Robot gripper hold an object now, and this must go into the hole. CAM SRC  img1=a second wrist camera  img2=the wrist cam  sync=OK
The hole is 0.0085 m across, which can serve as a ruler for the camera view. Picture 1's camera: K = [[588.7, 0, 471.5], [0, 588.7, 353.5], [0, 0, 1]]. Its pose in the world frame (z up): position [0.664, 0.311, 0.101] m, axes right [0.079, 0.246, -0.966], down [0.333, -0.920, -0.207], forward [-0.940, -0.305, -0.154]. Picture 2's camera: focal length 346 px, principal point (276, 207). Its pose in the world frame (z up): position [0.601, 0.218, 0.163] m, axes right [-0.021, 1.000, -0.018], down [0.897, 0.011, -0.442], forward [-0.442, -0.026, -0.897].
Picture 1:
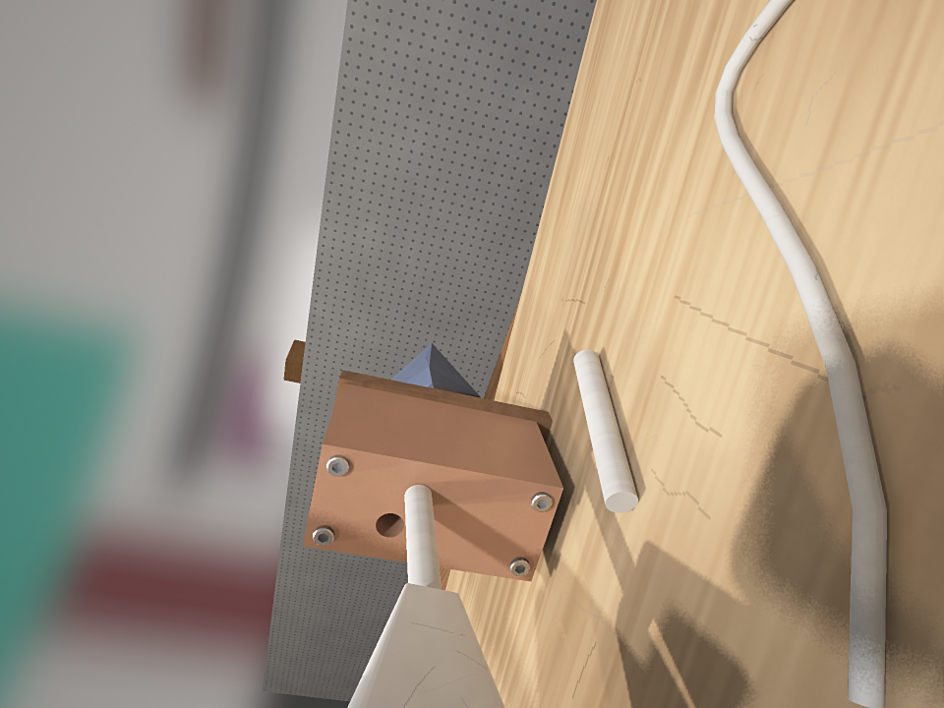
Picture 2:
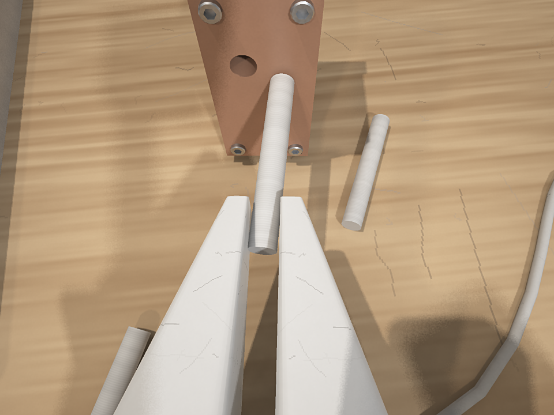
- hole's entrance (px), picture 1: (390, 525)
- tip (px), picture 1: (418, 495)
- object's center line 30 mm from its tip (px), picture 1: (423, 573)
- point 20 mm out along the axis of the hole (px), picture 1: (386, 570)
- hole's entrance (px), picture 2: (243, 66)
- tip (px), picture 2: (282, 82)
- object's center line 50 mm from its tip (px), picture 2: (264, 228)
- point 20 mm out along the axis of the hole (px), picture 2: (238, 116)
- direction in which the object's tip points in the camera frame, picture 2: [0.10, -0.92, 0.37]
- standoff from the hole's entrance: 1 mm
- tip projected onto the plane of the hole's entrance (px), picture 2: (282, 81)
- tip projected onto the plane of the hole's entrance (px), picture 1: (418, 494)
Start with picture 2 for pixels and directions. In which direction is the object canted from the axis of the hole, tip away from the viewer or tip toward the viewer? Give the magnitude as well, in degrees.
toward, 4.6°
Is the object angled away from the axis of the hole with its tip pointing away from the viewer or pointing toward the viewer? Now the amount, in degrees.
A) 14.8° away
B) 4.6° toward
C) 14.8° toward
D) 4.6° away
B
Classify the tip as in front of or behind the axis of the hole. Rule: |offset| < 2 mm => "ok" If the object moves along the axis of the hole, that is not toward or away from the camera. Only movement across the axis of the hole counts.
behind
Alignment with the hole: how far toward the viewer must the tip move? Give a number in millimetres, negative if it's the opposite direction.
5
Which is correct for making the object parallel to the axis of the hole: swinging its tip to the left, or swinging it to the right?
left
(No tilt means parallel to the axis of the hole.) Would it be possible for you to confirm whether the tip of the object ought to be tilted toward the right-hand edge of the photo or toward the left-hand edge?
It ought to be tilted toward the left-hand edge.
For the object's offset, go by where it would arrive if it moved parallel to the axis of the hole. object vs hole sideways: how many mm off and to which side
13 mm, right
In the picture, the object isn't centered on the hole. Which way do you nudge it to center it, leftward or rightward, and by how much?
Leftward, 13 mm
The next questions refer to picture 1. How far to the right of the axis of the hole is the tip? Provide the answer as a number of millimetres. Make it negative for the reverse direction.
8
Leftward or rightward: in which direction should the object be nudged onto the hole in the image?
Leftward
